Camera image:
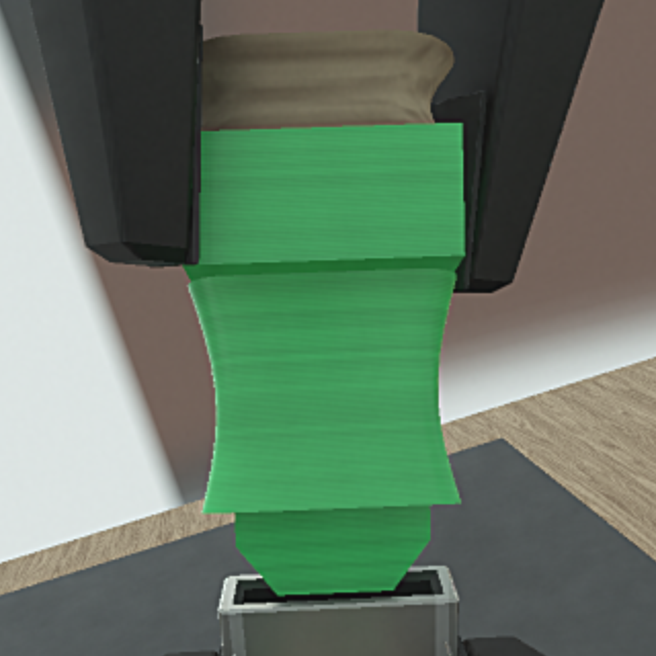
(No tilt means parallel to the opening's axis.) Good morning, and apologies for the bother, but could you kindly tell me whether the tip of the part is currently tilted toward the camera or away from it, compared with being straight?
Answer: Toward
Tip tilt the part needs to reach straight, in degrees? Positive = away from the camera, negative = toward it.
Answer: +18°
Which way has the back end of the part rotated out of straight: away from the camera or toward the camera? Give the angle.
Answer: Away from the camera, 18°
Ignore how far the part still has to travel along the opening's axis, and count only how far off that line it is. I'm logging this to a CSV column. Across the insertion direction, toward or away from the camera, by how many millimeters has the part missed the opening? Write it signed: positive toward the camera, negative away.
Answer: 4
